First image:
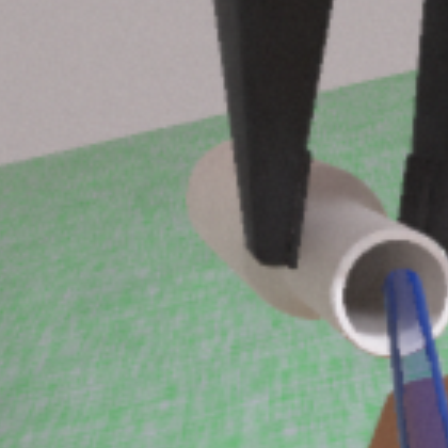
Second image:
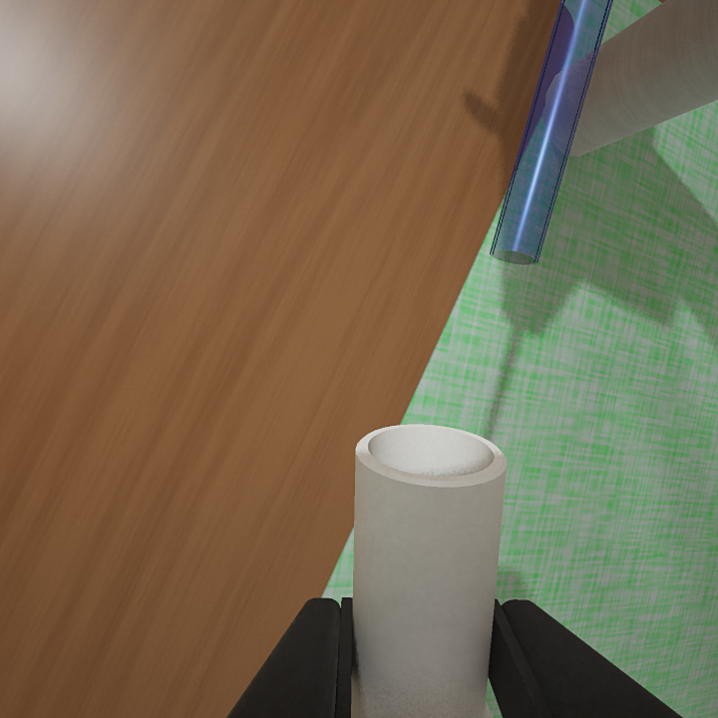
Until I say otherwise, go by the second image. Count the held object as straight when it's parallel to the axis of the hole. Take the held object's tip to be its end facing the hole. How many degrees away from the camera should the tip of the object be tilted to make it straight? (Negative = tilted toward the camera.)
10.7°

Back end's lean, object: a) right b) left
a

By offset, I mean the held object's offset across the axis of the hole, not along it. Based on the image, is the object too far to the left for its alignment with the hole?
No

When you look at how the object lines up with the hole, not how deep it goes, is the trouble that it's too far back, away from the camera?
No

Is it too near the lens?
Yes

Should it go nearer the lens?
No
